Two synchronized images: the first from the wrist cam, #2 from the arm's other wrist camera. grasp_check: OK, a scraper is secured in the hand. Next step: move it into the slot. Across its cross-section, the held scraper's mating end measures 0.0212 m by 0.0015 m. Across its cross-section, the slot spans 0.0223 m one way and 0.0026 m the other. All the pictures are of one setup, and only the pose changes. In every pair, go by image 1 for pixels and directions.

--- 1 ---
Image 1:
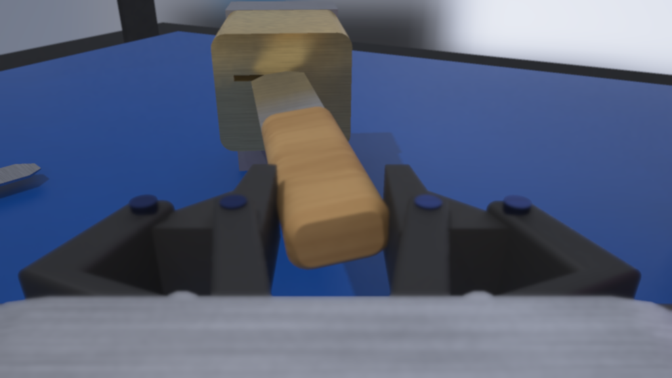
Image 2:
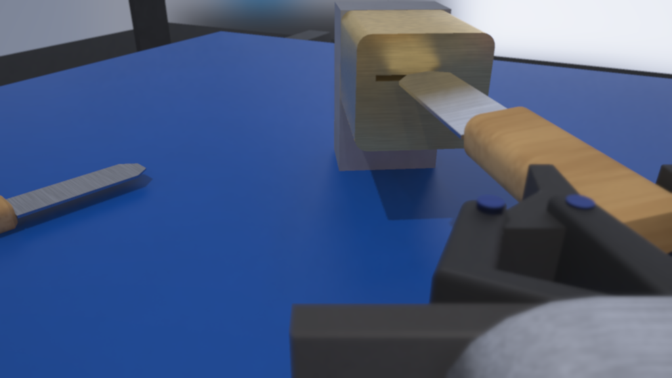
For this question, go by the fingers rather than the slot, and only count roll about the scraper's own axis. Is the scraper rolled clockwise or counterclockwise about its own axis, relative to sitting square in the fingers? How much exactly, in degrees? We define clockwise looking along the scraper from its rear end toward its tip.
Counterclockwise, 7.1°
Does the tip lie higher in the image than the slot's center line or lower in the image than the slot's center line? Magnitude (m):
Higher, 0.0017 m
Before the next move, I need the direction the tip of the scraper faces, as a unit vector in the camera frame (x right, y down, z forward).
[-0.19, -0.45, 0.87]

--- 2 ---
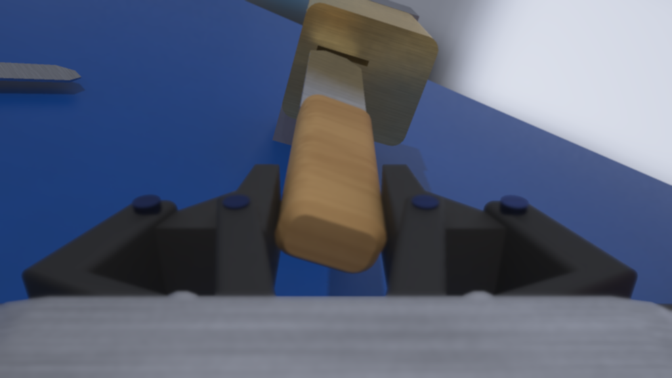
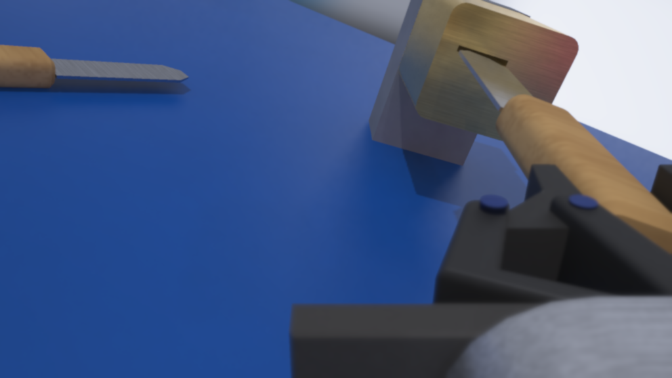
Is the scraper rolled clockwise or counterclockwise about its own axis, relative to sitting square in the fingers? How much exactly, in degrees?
Clockwise, 20.0°
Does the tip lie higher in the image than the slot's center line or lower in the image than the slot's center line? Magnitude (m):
Higher, 0.0012 m
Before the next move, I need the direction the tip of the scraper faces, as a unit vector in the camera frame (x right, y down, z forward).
[0.01, -0.51, 0.86]

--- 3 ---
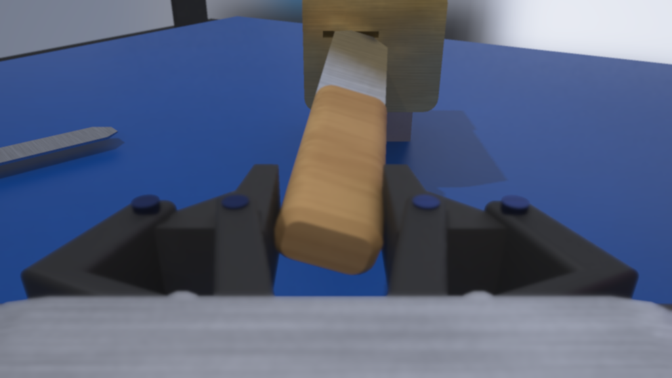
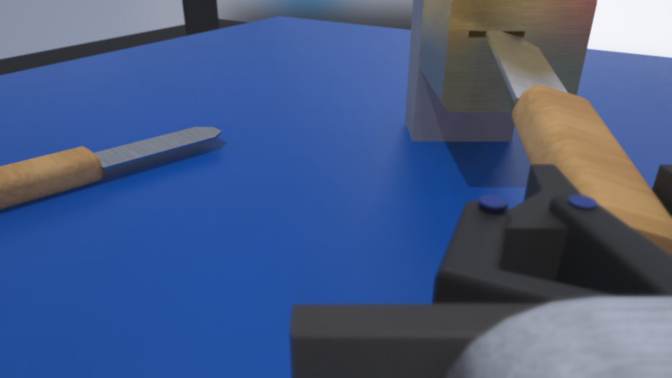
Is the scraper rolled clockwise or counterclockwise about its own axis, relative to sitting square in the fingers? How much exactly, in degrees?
Clockwise, 15.2°
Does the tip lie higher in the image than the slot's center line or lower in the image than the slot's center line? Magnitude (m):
Higher, 0.0001 m
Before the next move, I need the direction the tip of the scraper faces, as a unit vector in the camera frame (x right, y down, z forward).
[0.10, -0.57, 0.82]

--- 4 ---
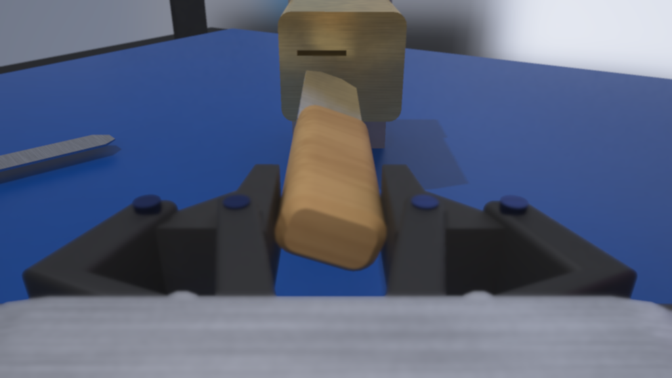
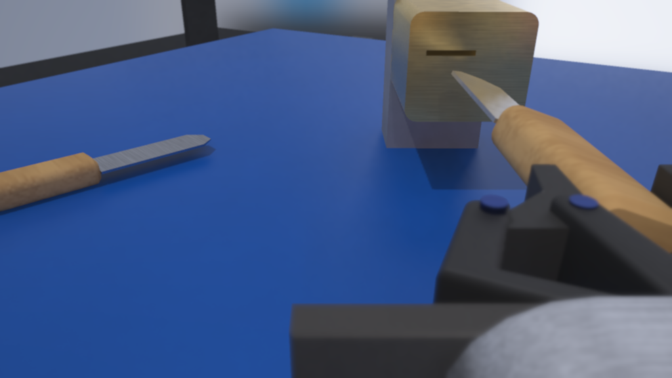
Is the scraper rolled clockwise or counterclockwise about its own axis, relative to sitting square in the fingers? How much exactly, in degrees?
Clockwise, 19.4°
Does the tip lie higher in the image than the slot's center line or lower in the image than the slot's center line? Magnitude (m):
Lower, 0.0050 m
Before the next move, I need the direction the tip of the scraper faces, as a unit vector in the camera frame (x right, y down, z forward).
[0.00, -0.44, 0.90]

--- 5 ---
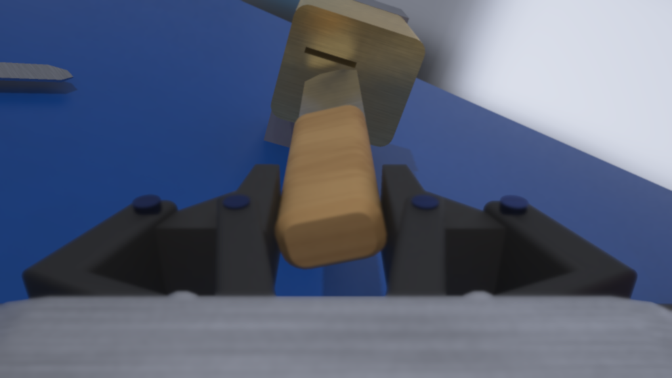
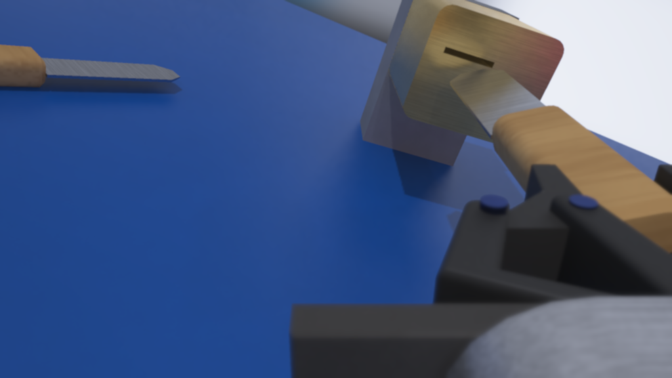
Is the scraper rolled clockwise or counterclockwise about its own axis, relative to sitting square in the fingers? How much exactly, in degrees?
Counterclockwise, 12.9°
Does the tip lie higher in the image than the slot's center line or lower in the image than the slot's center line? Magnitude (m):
Lower, 0.0048 m
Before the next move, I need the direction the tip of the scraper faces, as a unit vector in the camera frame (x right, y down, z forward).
[0.00, -0.46, 0.89]

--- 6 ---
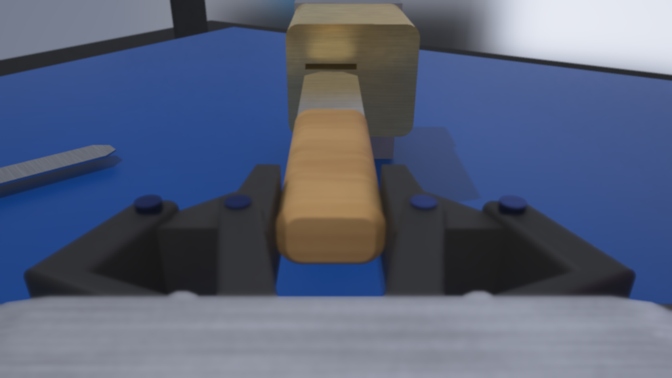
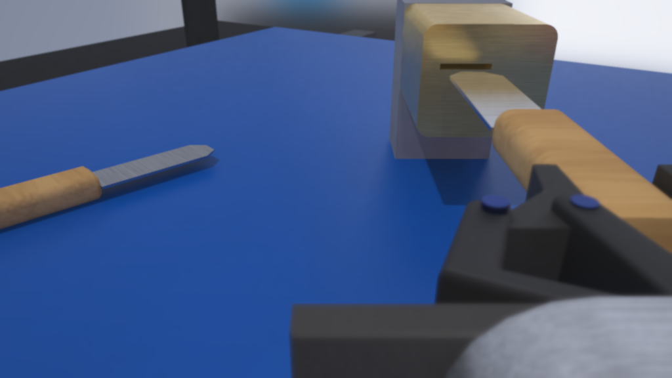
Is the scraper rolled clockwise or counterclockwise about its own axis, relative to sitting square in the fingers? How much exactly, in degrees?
0.0°
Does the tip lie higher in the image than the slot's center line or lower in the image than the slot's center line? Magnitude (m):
0.0000 m
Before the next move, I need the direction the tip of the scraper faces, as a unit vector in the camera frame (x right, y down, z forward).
[0.00, -0.46, 0.89]
